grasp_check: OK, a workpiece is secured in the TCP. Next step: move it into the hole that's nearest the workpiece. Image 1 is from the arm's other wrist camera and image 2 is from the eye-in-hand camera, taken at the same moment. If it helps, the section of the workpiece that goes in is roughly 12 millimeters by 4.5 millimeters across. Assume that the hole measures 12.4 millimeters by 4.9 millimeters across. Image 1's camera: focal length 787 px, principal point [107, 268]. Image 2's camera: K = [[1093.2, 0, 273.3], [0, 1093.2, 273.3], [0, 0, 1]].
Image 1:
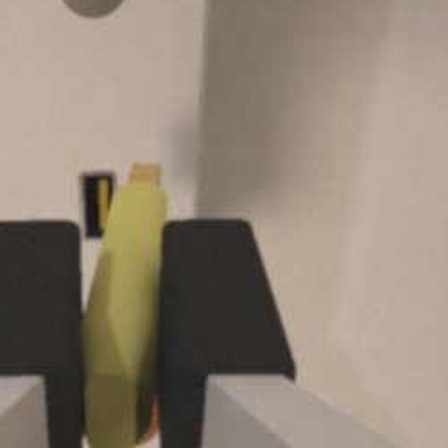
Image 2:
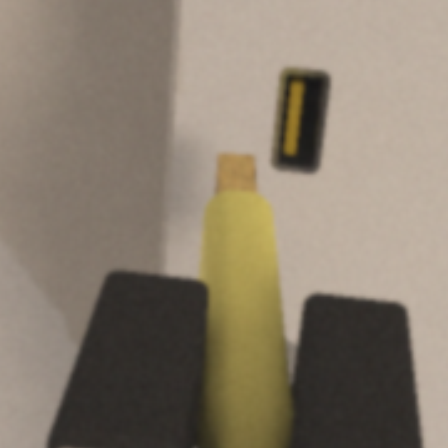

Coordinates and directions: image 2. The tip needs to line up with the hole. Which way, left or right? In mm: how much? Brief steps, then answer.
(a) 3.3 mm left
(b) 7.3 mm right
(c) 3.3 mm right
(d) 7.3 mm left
Tip at [232, 195], hole at [300, 121]
Gap along the axis ≈ 9.6 mm
Pushed straight in, it lands at [237, 166]
Its miss has a component of 56.5 px left
Scale that way ≈ 7.74 px/mm
Offset = 56.5 / 7.74 = 7.3 mm
Final answer: b
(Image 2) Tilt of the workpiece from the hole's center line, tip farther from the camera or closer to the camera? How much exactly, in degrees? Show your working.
Tip at [232, 195]
30 mm back along its center line: [238, 348]
If it were straight, that would be at [209, 317]
The difference has a component of 28.9 px farther from the camera
At about 8.63 px/mm, that's 28.9 / 8.63 = 3.3 mm
Its back end leans asin(3.3 / 30) = 6° that way, so its tip points closer to the camera
Final answer: closer, 6 degrees
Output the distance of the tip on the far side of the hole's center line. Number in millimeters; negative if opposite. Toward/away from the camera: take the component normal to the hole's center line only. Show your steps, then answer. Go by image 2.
Image 2: tip at [232, 195], hole at [300, 121]
Image 1: tip at [145, 199], hole at [98, 207]
Let g be the gap along the axis, d the offset away from image 2's camera, and s the offset to the right in image 2
s ≈ -7.3 mm
In image 2 it looks 9.5 mm out along the axis: 0.34 g + 0.94 d + 0.07 s = 9.5
In image 1 it looks -1.3 mm out along the axis: 0.51 g - 0.86 d + 0.01 s = -1.3
Solving: g = 9.7 mm, d = 7.2 mm
Final answer: 7.2
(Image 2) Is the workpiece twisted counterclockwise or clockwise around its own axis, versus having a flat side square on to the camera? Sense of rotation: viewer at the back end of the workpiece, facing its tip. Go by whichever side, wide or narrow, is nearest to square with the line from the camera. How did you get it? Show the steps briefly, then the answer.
Across its tip, its midline runs from [213, 194] to [250, 197]
Square to the camera, that would run from [213, 196] to [250, 195]
So it's rolled about 7° clockwise
Final answer: clockwise
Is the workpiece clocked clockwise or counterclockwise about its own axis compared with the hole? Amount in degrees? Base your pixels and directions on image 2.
clockwise, 1 degree
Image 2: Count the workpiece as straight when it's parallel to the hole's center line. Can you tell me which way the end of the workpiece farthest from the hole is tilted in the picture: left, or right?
Right
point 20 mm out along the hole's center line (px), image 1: [97, 276]
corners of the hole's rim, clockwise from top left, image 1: [82, 175], [112, 174], [113, 237], [85, 238]
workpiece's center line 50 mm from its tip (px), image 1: [113, 401]
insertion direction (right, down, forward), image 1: [0.00, -0.58, 0.82]
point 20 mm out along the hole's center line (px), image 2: [296, 182]
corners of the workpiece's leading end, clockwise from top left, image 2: [217, 151], [255, 154], [245, 237], [210, 235]
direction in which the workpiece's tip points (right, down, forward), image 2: [-0.05, -0.57, 0.82]
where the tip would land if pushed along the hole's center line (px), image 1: [143, 170]
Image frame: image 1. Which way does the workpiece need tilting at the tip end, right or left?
Left
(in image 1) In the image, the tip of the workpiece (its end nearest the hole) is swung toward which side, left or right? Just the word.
right
